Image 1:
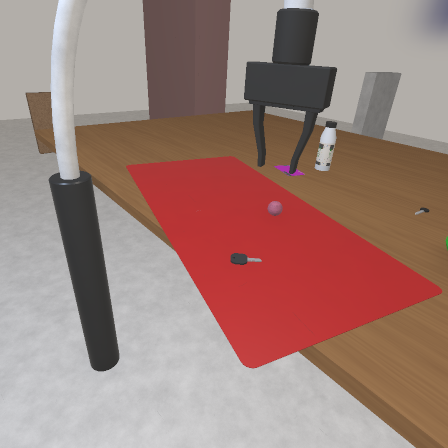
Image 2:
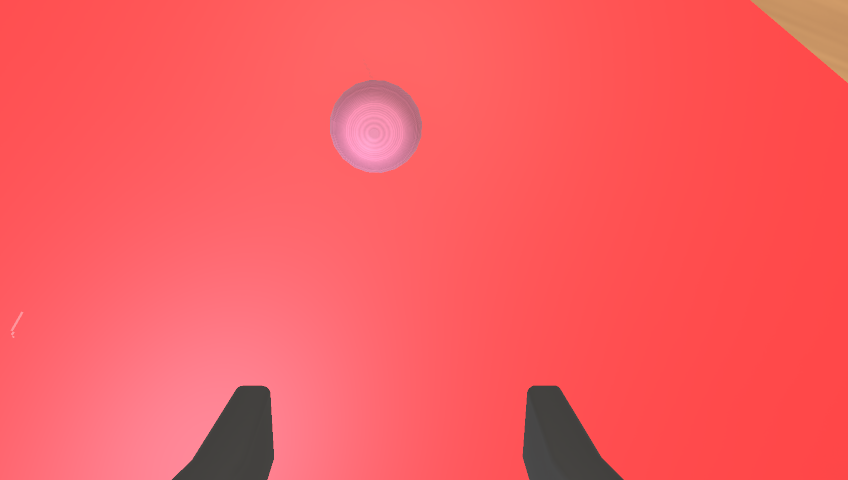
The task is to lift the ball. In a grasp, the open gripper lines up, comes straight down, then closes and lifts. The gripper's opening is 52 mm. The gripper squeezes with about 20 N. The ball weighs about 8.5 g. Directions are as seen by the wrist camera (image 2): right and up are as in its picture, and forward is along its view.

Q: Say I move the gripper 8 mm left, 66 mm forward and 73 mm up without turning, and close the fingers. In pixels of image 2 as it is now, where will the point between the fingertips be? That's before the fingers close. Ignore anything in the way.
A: (382, 125)

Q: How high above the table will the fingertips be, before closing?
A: 29 mm

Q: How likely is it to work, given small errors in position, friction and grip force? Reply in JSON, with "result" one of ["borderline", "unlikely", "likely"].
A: {"result": "unlikely"}

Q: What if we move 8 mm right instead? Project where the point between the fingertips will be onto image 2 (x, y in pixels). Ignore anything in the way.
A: (435, 425)

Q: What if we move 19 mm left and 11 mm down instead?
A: (306, 478)
